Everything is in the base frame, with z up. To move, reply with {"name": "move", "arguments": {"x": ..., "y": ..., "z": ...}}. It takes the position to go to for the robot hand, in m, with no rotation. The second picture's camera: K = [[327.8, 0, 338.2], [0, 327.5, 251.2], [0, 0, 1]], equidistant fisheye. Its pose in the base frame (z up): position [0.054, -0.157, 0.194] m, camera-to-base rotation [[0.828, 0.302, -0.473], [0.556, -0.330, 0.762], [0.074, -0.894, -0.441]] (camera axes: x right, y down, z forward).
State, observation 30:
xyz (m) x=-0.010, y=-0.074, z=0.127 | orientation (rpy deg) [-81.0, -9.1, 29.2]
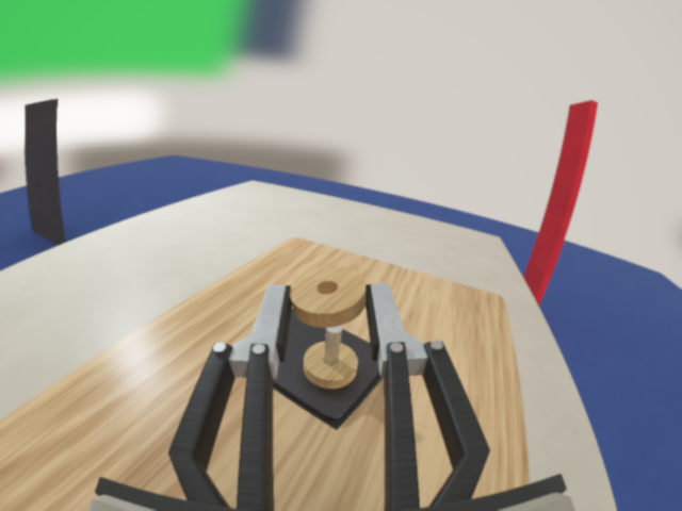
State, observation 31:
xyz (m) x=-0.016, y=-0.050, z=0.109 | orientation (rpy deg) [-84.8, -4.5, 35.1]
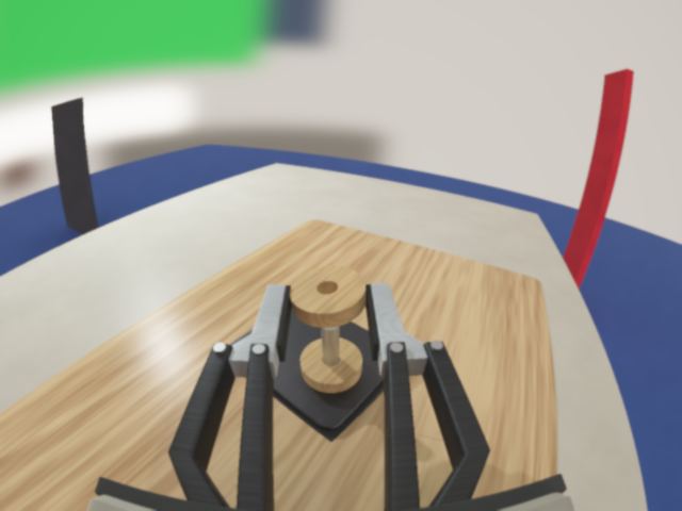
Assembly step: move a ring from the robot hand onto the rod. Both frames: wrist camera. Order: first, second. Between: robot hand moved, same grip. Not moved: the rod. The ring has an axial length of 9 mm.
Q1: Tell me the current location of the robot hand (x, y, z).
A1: x=-0.016, y=-0.050, z=0.109
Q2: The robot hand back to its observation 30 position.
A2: {"name": "move", "arguments": {"x": -0.010, "y": -0.074, "z": 0.127}}
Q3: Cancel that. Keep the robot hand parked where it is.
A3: {"name": "move", "arguments": {"x": -0.016, "y": -0.050, "z": 0.109}}
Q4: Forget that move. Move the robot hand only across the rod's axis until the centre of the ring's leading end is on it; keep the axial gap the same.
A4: {"name": "move", "arguments": {"x": -0.016, "y": -0.049, "z": 0.109}}
